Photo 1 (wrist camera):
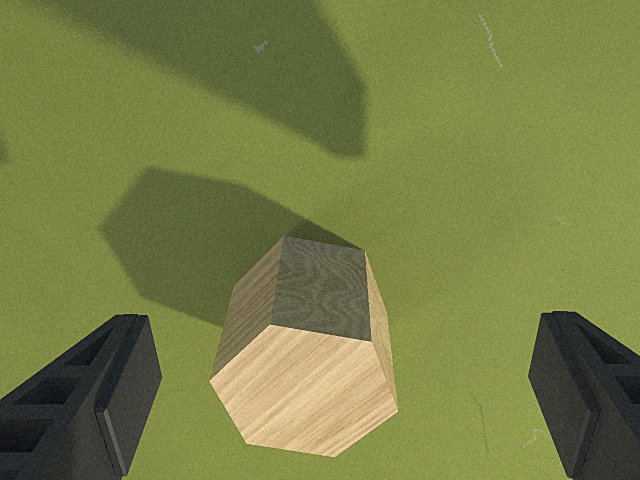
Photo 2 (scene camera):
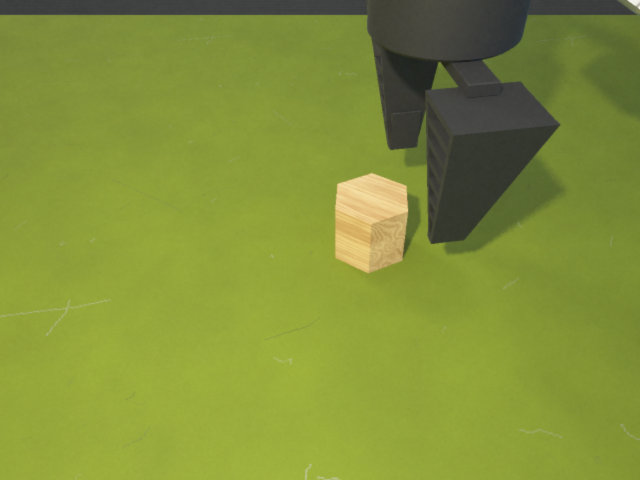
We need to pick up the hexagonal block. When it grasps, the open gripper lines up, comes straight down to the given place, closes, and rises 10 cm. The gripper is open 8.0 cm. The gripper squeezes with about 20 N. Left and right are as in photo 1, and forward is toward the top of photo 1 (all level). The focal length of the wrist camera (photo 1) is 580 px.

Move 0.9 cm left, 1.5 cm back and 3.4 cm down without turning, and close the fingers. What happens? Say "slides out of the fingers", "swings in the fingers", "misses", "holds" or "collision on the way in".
holds

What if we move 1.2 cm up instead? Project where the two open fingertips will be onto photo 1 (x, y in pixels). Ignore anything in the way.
(139, 389) and (552, 388)

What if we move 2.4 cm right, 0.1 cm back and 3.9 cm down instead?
(281, 254) and (580, 251)

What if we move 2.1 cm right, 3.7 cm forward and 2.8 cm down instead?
(259, 135) and (627, 129)
